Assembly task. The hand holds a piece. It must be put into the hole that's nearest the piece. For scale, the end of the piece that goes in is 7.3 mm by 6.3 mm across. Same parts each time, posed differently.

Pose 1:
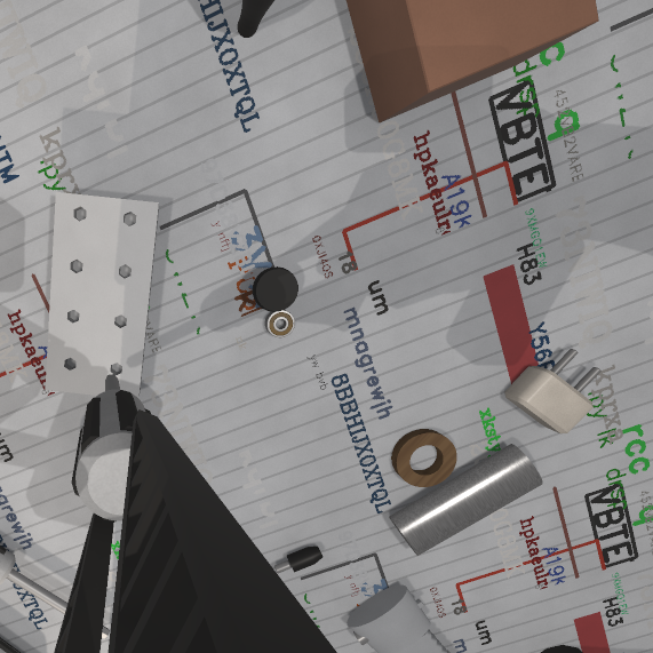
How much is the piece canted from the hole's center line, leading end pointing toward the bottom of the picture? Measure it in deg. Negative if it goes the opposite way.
5
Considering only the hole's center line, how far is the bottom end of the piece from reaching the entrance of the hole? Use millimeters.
Hard to tell from nearly end-on: roughly 4 to 33 mm. A look from the side would help.

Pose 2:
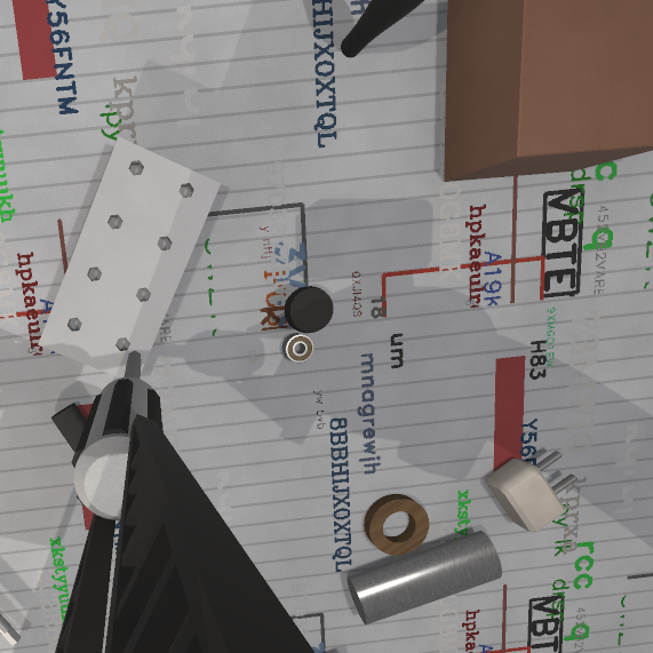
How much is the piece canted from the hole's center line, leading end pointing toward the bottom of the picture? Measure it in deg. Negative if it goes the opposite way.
-4
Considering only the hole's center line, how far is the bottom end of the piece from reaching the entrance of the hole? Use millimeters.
Hard to tell from nearly end-on: roughly 0 to 8 mm. A look from the side would help.

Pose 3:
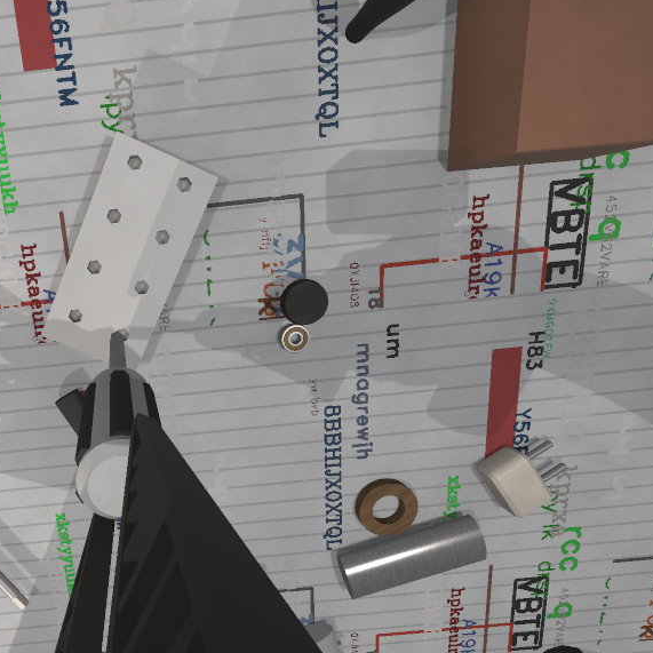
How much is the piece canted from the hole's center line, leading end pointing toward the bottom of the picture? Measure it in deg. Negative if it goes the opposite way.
-4
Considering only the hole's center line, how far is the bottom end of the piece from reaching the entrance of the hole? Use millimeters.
Hard to tell from nearly end-on: roughly 0 to 20 mm. A look from the side would help.

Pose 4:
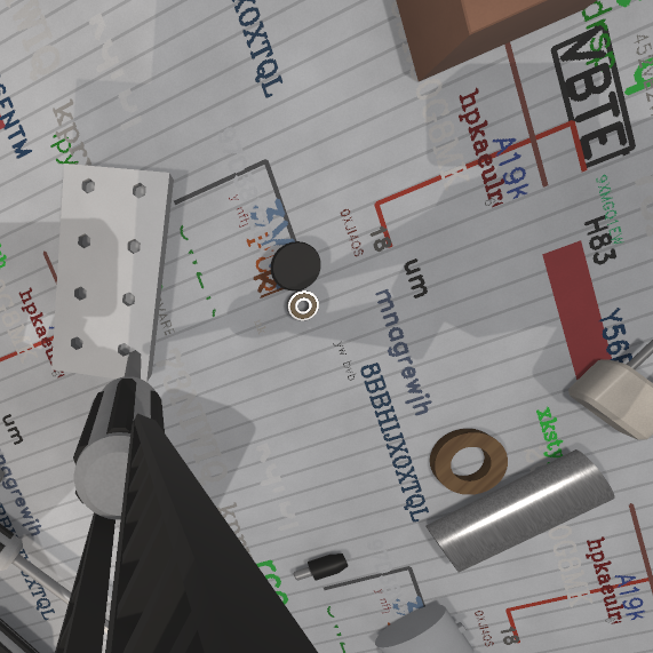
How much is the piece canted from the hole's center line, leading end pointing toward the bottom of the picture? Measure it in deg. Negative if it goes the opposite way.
-1
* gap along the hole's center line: 13.1 mm

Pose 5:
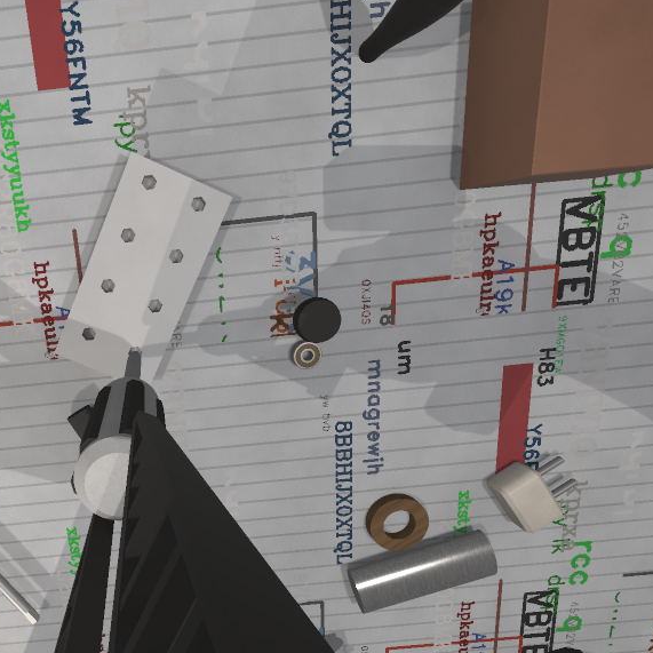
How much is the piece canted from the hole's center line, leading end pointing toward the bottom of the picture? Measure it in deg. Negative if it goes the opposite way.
0
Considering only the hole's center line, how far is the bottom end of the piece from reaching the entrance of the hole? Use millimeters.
Hard to tell from nearly end-on: roughly 0 to 18 mm. A look from the side would help.

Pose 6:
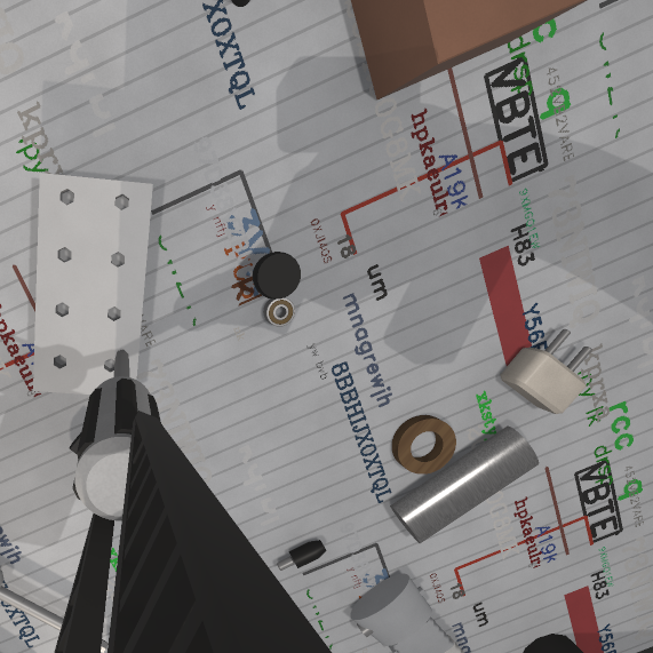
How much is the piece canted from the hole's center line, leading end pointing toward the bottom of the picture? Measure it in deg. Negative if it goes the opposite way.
0
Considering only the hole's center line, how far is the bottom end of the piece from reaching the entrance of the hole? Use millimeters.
Hard to tell from nearly end-on: roughly 0 to 13 mm. A look from the side would help.
